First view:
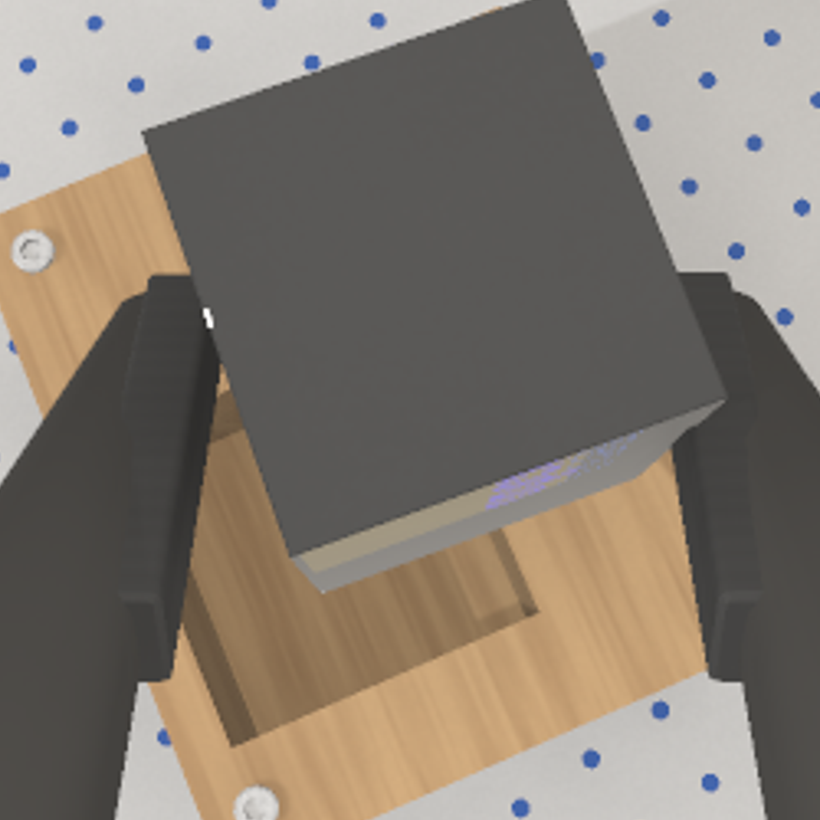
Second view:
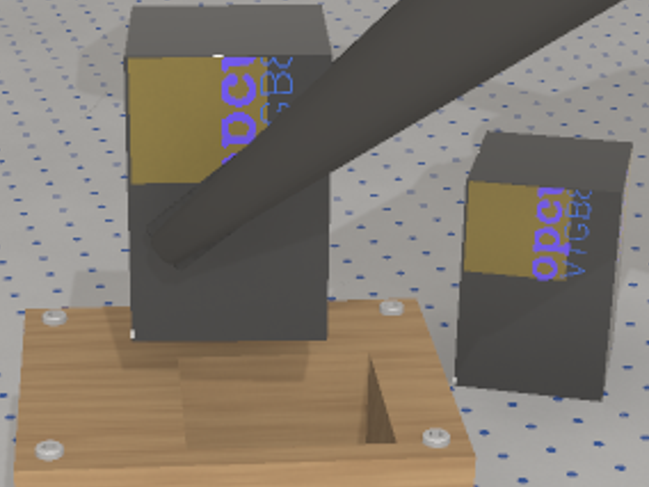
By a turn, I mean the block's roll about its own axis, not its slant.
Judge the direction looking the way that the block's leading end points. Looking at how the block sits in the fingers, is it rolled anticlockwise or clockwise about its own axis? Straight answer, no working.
anticlockwise
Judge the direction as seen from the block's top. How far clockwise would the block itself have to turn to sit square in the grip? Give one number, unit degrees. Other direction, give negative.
20
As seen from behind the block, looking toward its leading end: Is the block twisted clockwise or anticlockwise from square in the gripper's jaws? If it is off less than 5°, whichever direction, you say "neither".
anticlockwise
